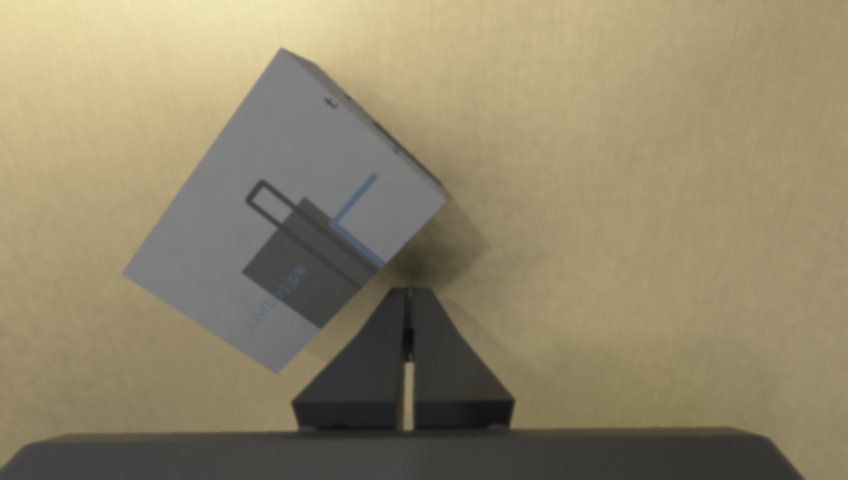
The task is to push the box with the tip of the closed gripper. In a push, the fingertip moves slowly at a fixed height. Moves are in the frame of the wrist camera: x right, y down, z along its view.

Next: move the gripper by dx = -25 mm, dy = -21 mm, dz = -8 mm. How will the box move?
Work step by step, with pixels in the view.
The push goes from (411, 303) to (333, 244).
In the view, it goes mostly left.
The center of mass is at (295, 223). Projected to the push's height, it's at (299, 219).
The push's line passes through the center of mass.
Pushing left, through the center of mass, slides it with almost no turn.
Answer: It slides along with almost no turn.

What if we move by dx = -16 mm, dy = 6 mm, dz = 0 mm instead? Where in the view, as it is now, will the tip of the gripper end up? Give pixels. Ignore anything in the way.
(367, 321)
